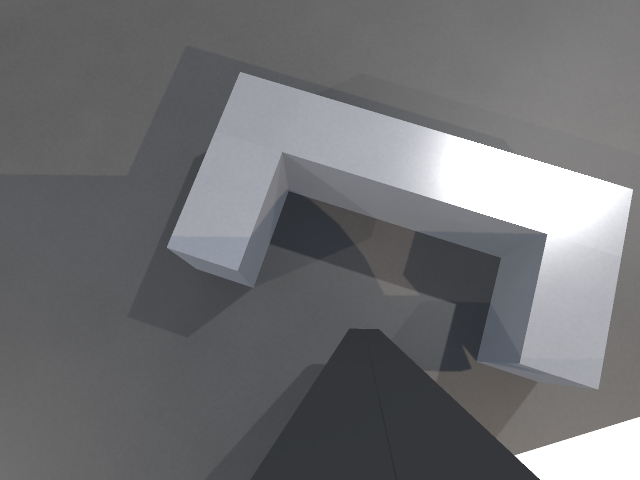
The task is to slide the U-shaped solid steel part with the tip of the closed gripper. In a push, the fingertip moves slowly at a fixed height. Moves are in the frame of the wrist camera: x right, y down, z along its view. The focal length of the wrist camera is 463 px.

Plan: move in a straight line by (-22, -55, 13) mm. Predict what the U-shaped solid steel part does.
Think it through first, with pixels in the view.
The push goes from (362, 346) to (268, 106).
In the view, it goes mostly up.
The center of mass is at (401, 211).
The push's line passes left of the center of mass.
Pushing up, left of the center of mass, turns it clockwise.
Answer: It slides, and turns clockwise by about 20° (seen from above).

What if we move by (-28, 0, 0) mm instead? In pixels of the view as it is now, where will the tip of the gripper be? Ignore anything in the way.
(228, 346)
